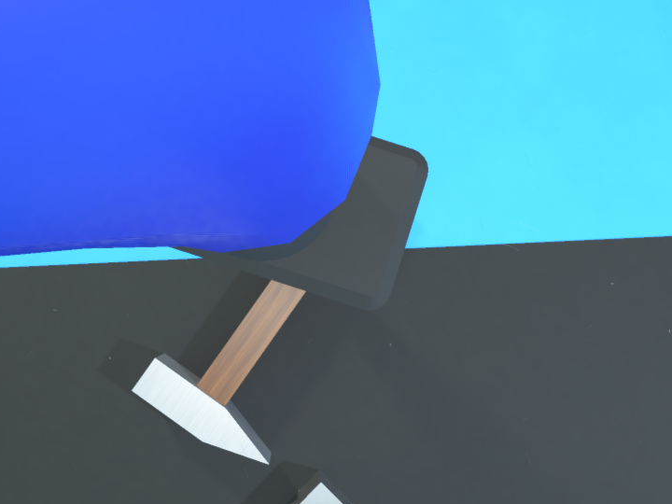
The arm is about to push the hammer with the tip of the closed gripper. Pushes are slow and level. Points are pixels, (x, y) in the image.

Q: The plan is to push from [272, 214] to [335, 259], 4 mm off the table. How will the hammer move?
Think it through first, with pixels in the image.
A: In the image, it goes mostly right.
The center of mass is at [207, 392].
The push's line passes above the center of mass.
Pushing right, above the center of mass, turns it clockwise.
Answer: It slides, and turns clockwise by about 15° (seen from above).
